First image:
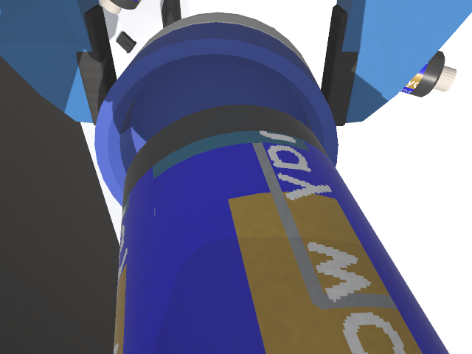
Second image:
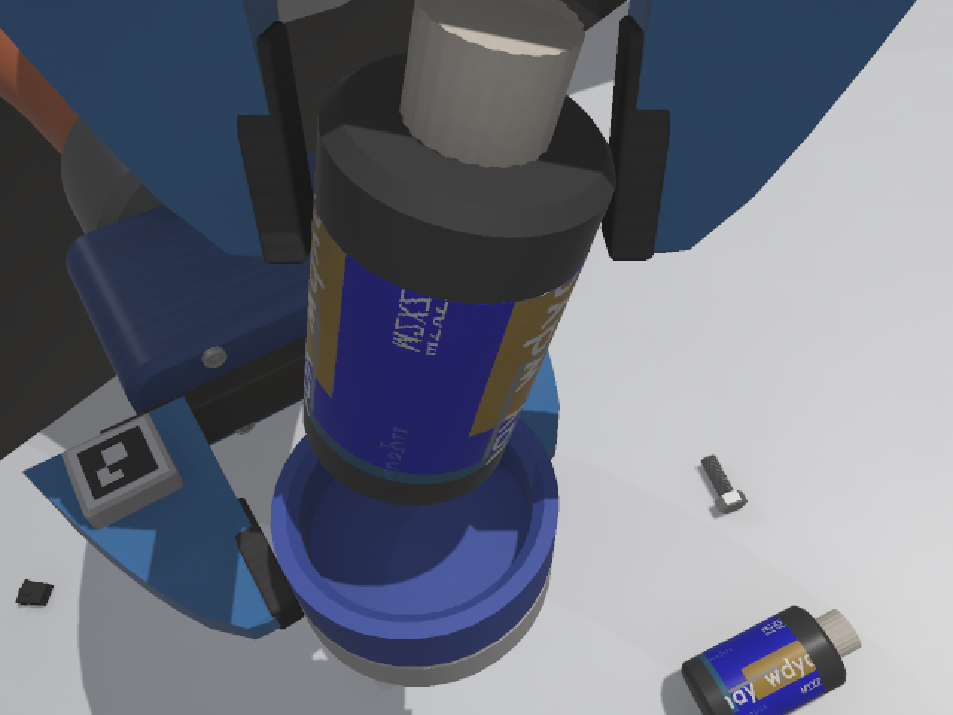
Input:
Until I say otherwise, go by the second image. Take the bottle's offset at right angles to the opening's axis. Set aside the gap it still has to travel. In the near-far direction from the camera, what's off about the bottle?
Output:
It's too far from the camera.

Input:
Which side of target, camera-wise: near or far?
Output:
Far.

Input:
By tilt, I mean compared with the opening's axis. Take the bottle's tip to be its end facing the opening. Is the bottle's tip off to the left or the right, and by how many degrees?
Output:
The left, 13°
